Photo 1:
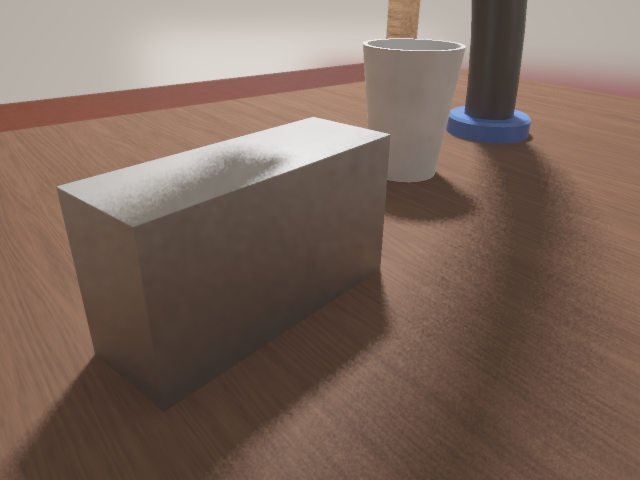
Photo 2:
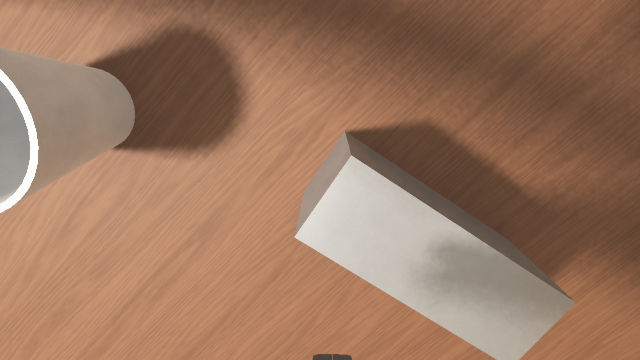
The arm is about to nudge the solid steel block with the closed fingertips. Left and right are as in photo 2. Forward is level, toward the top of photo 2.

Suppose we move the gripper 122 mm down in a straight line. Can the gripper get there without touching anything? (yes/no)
no
